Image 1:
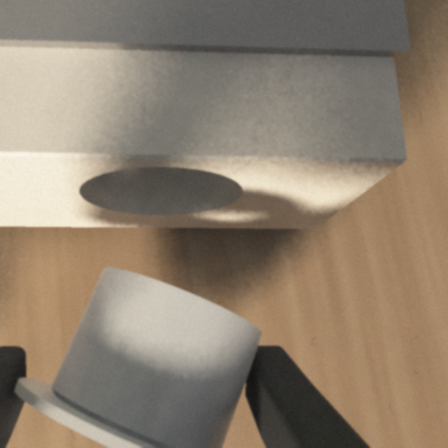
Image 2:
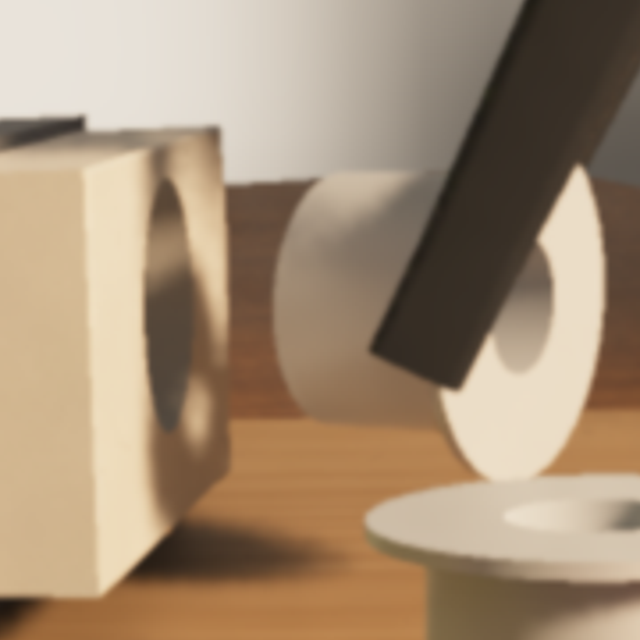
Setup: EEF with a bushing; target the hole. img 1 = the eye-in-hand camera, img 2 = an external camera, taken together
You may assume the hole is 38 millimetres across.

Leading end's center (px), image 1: (181, 302)
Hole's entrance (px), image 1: (161, 194)
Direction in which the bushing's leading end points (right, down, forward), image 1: [0.38, -0.88, 0.28]
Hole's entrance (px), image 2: (169, 306)
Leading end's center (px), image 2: (340, 299)
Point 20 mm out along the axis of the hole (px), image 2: (302, 303)
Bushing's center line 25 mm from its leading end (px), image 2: (494, 304)
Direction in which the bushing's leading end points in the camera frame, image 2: [-0.75, -0.10, 0.65]
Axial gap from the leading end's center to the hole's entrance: 25 mm
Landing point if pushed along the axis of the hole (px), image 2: (174, 303)
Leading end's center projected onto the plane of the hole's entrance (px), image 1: (180, 194)
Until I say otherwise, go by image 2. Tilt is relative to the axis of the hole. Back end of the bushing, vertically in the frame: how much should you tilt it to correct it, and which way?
3°, up
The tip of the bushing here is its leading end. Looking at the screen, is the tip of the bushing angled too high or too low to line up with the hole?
Too high
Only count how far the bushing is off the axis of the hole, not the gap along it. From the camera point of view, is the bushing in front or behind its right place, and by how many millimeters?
Behind, 4 mm
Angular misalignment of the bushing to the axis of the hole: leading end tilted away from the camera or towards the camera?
Away
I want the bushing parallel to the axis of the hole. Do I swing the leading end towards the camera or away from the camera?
Towards
